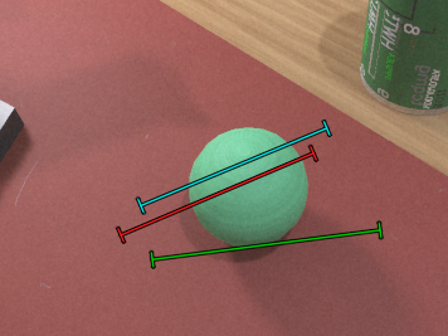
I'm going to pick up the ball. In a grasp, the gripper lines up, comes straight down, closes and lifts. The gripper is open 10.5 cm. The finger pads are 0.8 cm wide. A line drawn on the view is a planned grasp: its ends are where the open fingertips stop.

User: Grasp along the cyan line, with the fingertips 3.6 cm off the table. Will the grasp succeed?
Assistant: Yes
